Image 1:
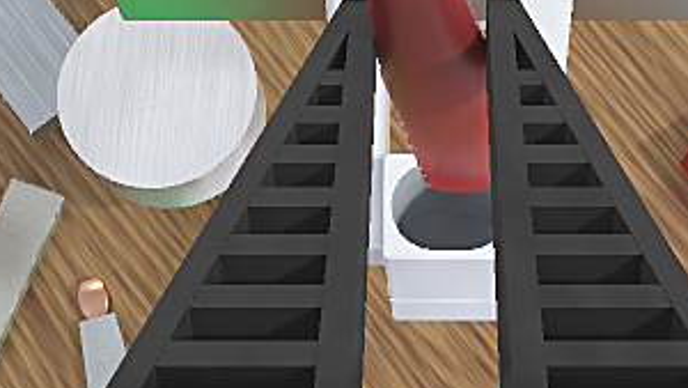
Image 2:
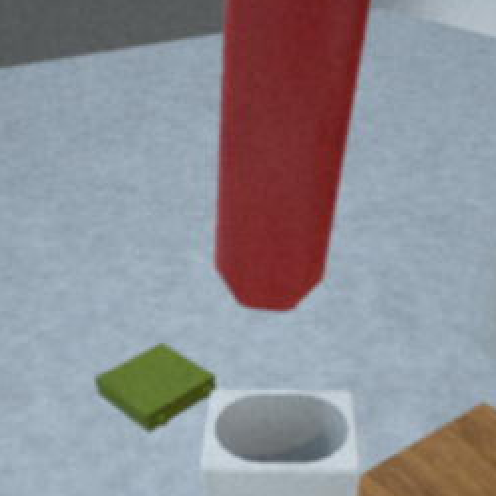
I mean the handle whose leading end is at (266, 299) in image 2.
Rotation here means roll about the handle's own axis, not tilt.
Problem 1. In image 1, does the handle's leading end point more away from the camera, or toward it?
Away
